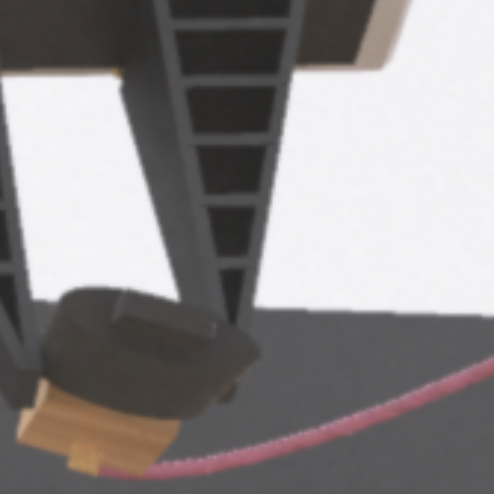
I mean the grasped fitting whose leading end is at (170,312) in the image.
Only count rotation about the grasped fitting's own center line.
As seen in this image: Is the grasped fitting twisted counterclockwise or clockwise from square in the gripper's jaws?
clockwise

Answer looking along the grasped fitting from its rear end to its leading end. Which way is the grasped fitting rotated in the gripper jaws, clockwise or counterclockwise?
counterclockwise
